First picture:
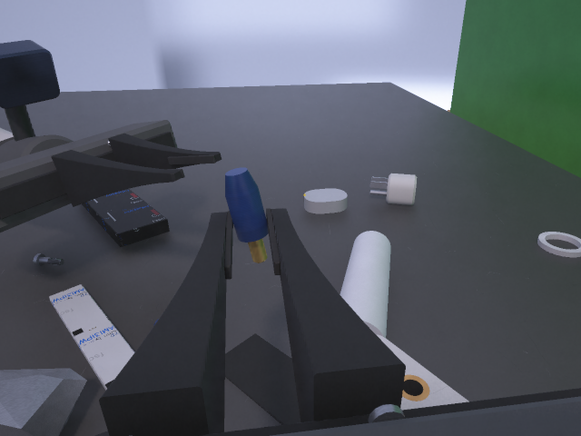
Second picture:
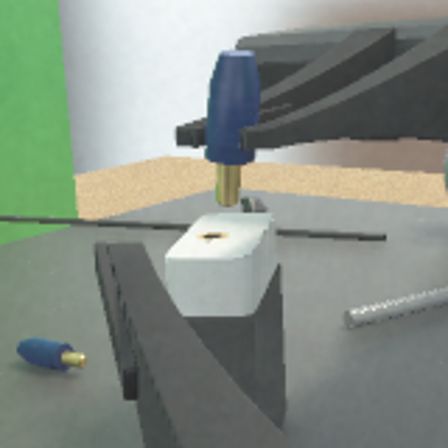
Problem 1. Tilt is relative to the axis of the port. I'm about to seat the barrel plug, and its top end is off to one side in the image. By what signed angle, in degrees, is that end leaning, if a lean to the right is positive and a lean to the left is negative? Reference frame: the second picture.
6°
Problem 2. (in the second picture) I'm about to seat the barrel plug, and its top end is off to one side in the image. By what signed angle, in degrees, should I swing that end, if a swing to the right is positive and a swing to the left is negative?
-6°
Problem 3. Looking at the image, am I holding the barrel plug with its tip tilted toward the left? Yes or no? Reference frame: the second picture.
Yes
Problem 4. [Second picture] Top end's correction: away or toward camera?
away
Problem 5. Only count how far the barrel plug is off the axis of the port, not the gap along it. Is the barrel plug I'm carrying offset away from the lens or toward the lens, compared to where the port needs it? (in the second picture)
It's offset toward the lens.
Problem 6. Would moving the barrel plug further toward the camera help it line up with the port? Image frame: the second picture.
No
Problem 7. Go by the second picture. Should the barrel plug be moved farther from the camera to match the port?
Yes
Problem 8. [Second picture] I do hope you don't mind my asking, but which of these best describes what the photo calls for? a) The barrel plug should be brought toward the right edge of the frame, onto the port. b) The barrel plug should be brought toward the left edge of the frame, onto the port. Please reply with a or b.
b
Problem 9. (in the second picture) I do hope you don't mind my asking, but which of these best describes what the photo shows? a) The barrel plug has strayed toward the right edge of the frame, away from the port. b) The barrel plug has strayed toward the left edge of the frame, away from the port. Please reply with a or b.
a
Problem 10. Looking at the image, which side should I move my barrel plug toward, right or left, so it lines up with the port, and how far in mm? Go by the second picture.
Left, 4.2 mm
